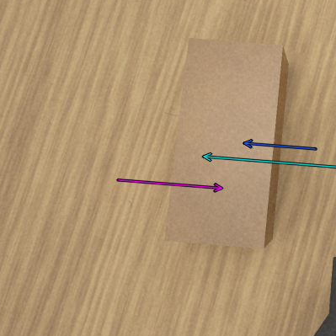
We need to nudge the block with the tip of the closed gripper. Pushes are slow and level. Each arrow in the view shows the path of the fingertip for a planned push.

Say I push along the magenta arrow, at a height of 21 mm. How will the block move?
It slides, and turns counterclockwise by about 30° (seen from above).
